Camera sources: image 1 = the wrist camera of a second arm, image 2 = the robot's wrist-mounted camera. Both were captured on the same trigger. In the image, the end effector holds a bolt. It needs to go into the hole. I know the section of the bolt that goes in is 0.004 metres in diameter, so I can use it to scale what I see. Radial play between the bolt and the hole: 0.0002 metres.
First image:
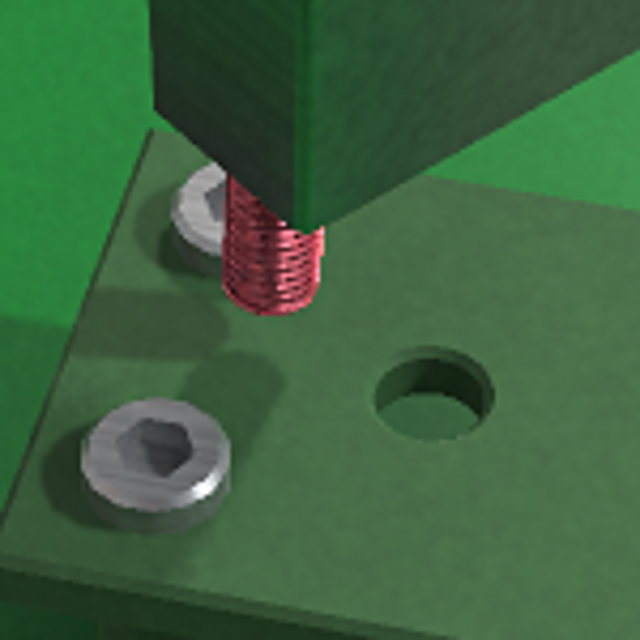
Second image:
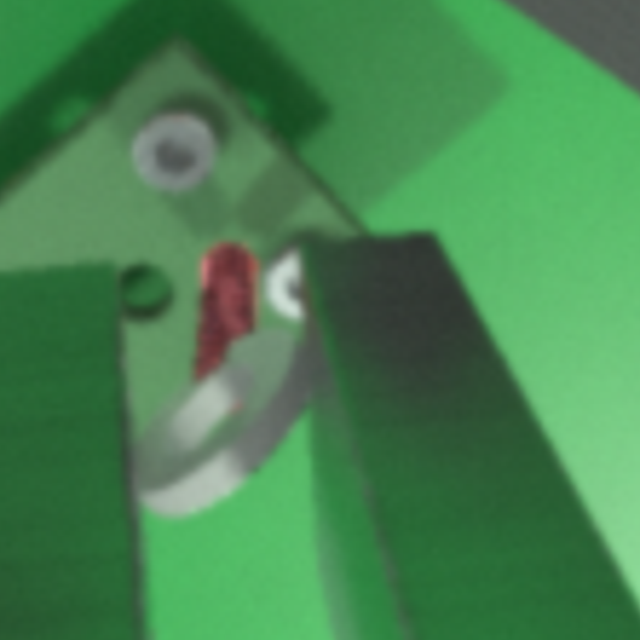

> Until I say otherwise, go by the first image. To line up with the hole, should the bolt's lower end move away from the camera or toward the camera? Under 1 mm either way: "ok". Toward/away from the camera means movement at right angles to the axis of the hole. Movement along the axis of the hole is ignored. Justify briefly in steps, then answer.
The first image: tip at (269, 281), hole at (429, 393)
The second image: tip at (229, 265), hole at (142, 292)
Let g be the gap along the axis, d the offset away from the first image's camera, and s the offset to the right in the first image
s ≈ -6.5 mm
In the first image it looks 4.2 mm out along the axis: 0.67 g + 0.74 d + 0.02 s = 4.2
In the second image it looks 6.3 mm across the axis (right is positive): 0.8 d - 0.6 s = 6.3
Solving: g = 3.1 mm, d = 3.0 mm
=> Toward
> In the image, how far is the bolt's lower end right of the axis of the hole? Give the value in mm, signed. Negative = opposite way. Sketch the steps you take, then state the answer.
Tip at (269, 281), hole at (429, 393)
Gap along the axis ≈ 3.2 mm
Pushed straight in, it lands at (269, 335)
Its miss has a component of 161.2 px left
Scale that way ≈ 24.82 px/mm
Offset = 161.2 / 24.82 = 6.5 mm
=> -6.5
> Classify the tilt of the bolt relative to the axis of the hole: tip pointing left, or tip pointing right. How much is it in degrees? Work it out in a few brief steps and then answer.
Tip at (269, 281)
10 mm back along its center line: (282, 110)
If it were straight, that would be at (269, 99)
The difference has a component of 13.4 px right
At about 26.25 px/mm, that's 13.4 / 26.25 = 0.5 mm
Its rear end leans asin(0.5 / 10) = 3° that way, so its tip points left
=> 3° left
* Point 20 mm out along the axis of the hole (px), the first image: (445, 21)
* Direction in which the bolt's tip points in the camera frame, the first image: [-0.06, 0.66, 0.75]
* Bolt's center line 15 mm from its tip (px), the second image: (224, 364)
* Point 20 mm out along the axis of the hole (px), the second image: (146, 426)
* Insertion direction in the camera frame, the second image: [-0.05, -0.39, 0.92]
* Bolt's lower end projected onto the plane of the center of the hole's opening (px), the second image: (227, 247)
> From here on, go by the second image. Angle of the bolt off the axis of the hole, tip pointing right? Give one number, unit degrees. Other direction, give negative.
4
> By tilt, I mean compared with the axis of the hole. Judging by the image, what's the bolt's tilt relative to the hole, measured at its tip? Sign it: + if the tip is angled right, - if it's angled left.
4°
